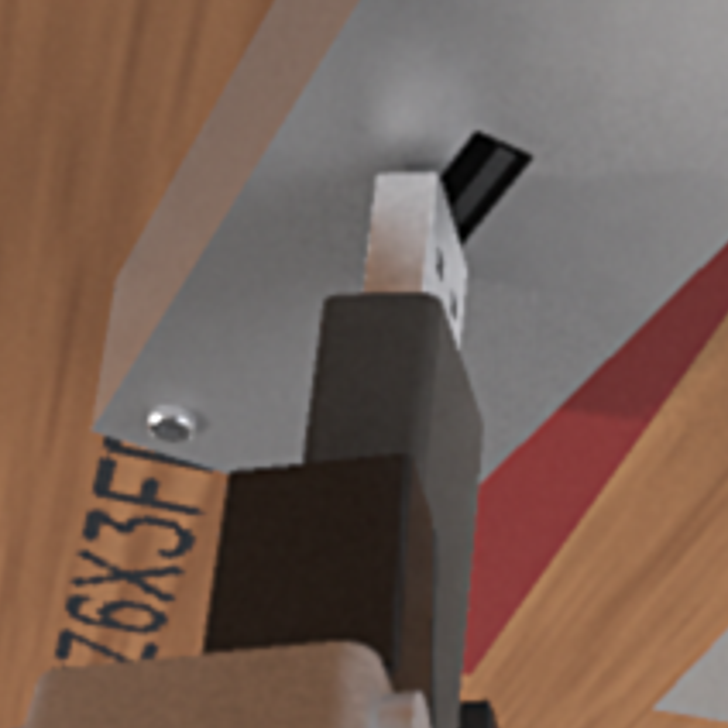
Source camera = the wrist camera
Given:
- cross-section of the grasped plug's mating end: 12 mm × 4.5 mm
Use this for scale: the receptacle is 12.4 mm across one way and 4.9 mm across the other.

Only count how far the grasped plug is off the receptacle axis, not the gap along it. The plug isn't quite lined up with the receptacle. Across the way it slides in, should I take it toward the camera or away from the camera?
toward
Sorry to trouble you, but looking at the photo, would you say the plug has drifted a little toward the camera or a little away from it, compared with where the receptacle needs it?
away
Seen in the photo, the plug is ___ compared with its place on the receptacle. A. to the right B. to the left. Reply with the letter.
B
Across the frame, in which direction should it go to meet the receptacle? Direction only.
right
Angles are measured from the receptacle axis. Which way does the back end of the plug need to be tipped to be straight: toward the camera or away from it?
The back end needs to be tipped toward the camera.
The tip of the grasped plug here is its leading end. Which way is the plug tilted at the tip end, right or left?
Right
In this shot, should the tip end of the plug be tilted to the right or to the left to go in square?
It should be tilted to the left.
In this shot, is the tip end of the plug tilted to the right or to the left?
It's tilted to the right.
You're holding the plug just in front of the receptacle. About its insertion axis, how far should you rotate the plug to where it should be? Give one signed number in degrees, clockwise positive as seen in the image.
+38°
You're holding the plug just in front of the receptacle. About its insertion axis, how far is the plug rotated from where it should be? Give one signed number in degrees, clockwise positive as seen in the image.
-38°
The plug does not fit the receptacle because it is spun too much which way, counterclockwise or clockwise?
counterclockwise
